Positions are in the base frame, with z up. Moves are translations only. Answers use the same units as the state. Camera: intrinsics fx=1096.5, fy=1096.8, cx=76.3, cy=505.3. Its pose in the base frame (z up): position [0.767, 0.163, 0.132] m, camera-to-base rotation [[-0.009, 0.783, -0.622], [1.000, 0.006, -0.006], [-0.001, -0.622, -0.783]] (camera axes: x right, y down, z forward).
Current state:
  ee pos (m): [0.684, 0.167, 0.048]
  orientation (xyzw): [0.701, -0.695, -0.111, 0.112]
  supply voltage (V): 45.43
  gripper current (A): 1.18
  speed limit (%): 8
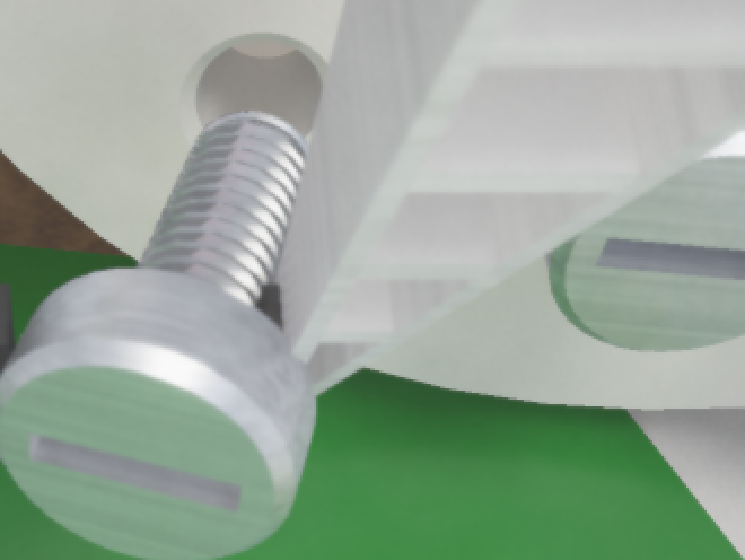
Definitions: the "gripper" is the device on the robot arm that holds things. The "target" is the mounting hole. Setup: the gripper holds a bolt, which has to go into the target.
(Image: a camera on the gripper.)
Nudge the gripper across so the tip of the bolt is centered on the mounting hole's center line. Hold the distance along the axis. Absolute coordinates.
[0.684, 0.167, 0.048]
